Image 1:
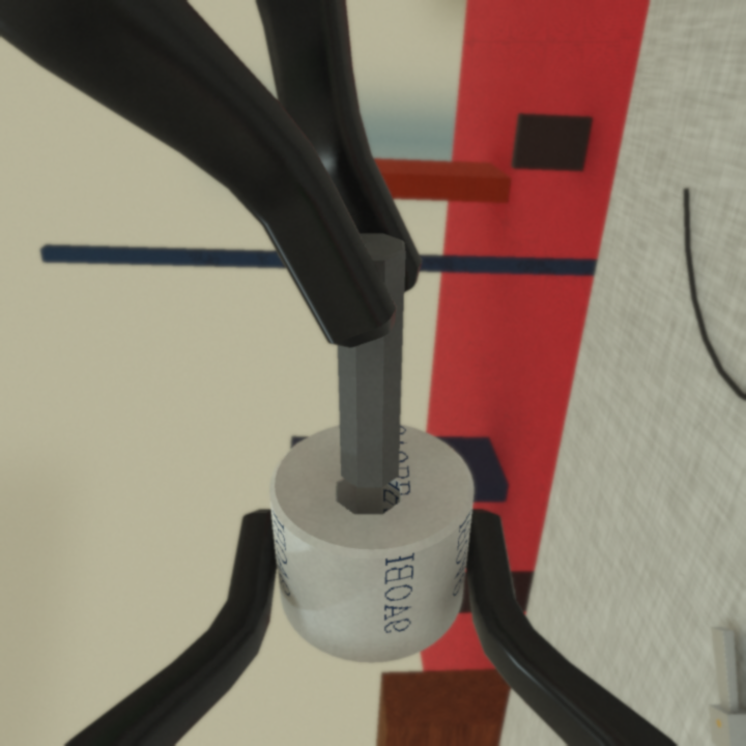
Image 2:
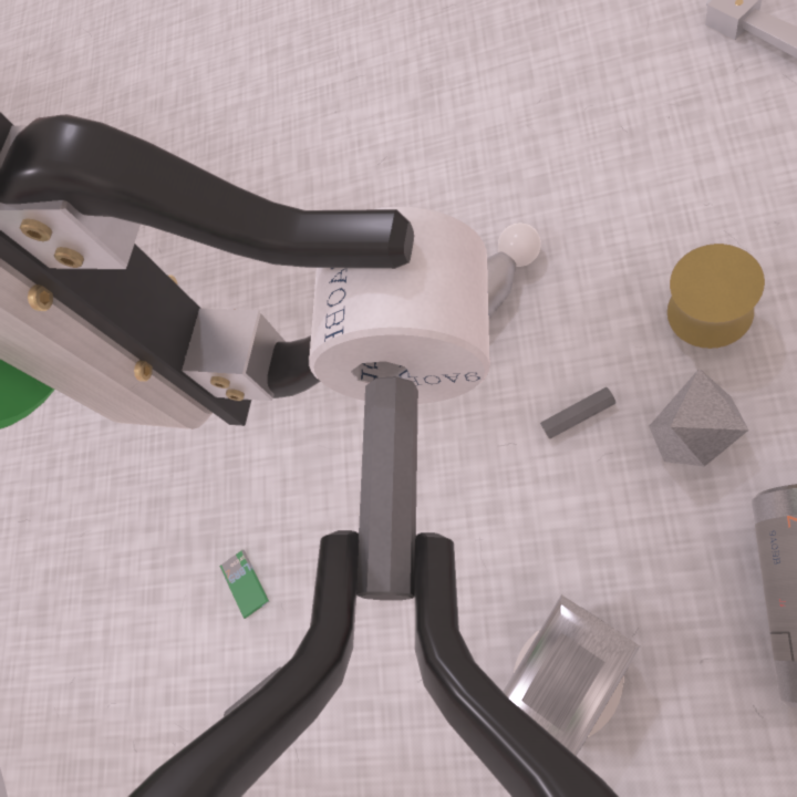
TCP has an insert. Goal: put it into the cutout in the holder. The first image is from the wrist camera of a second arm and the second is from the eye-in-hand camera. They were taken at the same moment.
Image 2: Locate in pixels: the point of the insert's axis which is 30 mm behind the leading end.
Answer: (386, 553)

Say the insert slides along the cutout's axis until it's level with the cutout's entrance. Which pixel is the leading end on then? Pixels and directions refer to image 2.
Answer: (392, 373)

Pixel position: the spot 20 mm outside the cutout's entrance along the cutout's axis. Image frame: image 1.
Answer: (368, 382)

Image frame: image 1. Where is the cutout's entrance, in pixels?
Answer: (368, 491)

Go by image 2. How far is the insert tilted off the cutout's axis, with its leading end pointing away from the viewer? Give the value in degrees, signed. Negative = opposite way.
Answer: 0

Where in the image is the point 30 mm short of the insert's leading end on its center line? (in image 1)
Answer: (370, 294)

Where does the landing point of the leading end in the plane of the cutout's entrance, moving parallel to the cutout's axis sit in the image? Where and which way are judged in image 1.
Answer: (370, 482)

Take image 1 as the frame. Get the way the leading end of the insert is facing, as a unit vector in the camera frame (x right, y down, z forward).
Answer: [-0.01, 0.85, 0.53]

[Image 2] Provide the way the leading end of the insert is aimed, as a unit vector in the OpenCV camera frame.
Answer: [0.02, -0.93, 0.37]

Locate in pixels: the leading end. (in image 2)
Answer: (392, 386)

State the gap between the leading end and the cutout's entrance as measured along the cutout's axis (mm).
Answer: 2.5 mm

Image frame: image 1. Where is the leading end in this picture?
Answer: (370, 470)

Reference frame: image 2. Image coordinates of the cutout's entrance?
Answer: (381, 373)

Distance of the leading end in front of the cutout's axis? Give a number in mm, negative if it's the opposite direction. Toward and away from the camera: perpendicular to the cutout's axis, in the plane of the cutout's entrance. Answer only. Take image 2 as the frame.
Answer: 0.4
